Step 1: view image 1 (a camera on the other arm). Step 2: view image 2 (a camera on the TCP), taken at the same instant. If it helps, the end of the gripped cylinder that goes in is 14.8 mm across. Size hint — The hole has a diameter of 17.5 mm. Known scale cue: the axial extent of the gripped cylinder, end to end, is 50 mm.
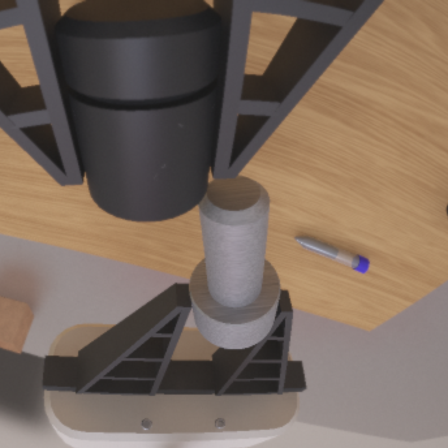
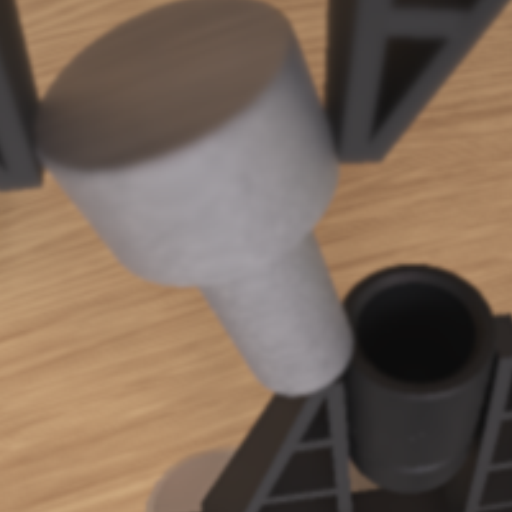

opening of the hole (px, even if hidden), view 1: (148,180)
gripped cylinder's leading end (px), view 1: (233,191)
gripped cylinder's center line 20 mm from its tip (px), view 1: (234,252)
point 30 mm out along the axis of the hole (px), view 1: (152,268)
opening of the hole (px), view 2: (416,325)
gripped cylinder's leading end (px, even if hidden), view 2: (303,354)
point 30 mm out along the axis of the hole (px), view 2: (424,167)
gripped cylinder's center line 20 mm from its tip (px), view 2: (260,268)
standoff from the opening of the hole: 1.0 mm
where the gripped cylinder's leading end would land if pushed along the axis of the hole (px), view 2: (303,358)
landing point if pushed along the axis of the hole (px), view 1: (234,187)
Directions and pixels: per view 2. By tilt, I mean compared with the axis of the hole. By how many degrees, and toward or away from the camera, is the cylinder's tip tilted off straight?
2 degrees, away from the camera.
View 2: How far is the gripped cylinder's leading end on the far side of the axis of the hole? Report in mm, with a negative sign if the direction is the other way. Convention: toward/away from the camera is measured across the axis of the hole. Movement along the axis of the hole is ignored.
-5.2
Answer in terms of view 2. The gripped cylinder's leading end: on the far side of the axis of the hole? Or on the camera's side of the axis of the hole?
camera's side
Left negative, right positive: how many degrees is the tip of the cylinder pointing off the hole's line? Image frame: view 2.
9°
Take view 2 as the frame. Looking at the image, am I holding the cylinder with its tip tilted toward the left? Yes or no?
No
